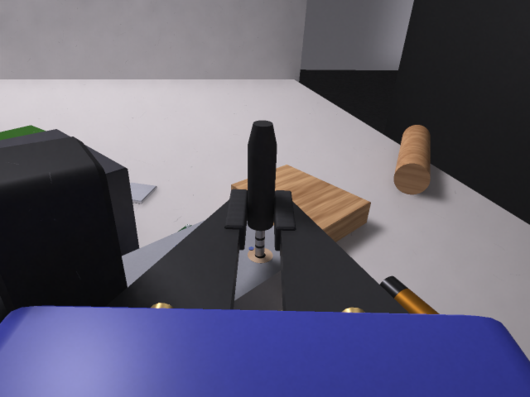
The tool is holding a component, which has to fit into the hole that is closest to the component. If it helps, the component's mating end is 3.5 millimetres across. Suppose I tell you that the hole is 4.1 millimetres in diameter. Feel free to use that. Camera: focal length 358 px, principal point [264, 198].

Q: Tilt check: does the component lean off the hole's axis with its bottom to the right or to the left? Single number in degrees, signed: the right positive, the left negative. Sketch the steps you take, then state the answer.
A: Bottom at [259, 254]
50 mm back along its center line: [262, 124]
If it were straight, that would be at [267, 123]
The difference has a component of 4.3 px to the left
At about 3.31 px/mm, that's 4.3 / 3.31 = 1.3 mm
Its back end leans asin(1.3 / 50) = 1° that way, so its bottom points to the right
=> 1
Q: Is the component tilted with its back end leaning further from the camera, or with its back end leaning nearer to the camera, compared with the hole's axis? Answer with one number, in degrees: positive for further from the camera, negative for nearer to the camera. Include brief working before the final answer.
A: Bottom at [259, 254]
50 mm back along its center line: [262, 124]
If it were straight, that would be at [267, 123]
The difference has a component of 0.7 px nearer to the camera
At about 1.02 px/mm, that's 0.7 / 1.02 = 0.7 mm
Its back end leans asin(0.7 / 50) = 1° that way, so its bottom points further from the camera
=> -1
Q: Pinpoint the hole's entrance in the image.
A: [260, 255]
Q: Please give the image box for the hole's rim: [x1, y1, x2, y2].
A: [254, 251, 265, 258]
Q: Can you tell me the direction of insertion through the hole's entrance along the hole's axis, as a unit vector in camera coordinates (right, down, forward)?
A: [-0.05, 0.87, 0.49]
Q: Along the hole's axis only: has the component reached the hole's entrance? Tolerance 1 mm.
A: Yes
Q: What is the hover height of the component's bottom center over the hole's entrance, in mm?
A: 0.2 mm
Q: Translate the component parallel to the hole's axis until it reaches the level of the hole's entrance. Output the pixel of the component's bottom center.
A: [259, 255]
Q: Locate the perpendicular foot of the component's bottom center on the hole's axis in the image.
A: [260, 254]
